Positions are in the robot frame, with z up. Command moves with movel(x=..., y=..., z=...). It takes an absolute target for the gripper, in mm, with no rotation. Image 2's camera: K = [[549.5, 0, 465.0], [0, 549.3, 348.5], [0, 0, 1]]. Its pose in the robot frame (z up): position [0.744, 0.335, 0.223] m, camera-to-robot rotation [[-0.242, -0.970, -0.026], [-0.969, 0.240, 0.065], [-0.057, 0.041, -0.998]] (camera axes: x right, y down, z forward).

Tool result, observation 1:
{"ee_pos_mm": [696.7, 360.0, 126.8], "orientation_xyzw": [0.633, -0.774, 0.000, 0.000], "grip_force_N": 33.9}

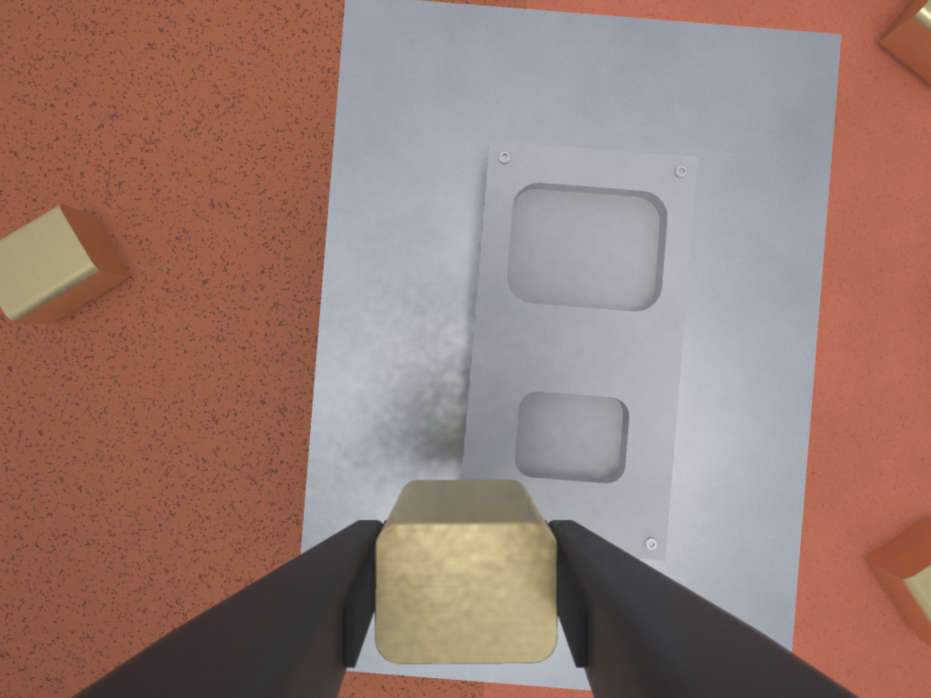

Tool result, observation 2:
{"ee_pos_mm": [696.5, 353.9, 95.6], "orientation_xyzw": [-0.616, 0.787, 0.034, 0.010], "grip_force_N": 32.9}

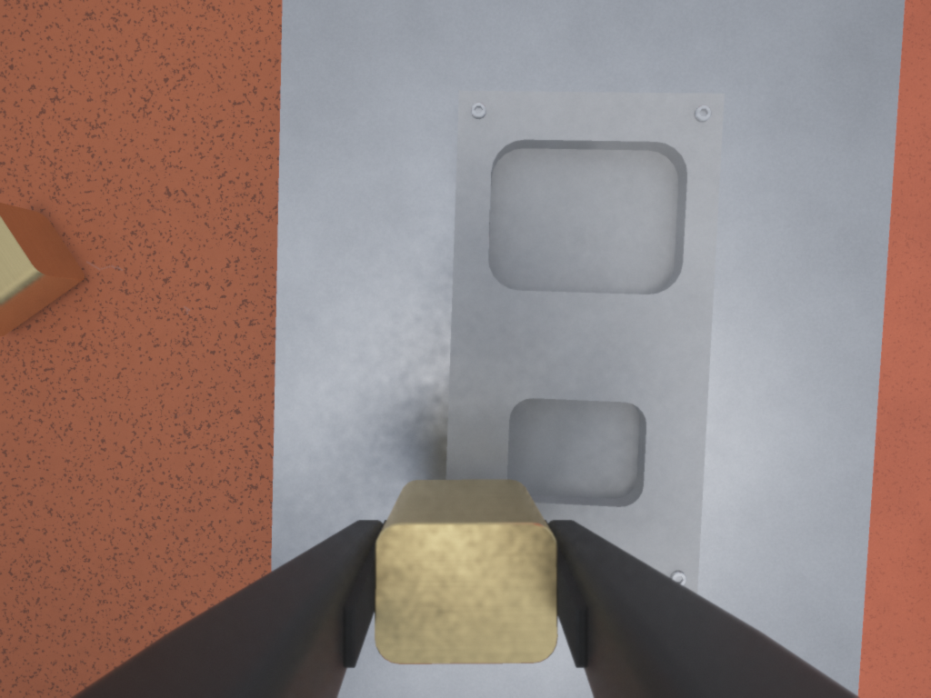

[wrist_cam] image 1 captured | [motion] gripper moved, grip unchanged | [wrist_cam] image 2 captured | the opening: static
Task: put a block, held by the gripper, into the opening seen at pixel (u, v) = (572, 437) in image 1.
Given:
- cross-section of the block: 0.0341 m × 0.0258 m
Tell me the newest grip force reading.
32.9 N
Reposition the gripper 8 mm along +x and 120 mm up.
movel(x=704.5, y=353.9, z=215.6)
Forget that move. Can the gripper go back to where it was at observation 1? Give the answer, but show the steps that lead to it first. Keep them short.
Now at [696.5, 353.9, 95.6]
Move by [0.2, 6.1, 31.2]
x: 696.5 + 0.2 = 696.7
y: 353.9 + 6.1 = 360.0
z: 95.6 + 31.2 = 126.8
So: movel(x=696.7, y=360.0, z=126.8)
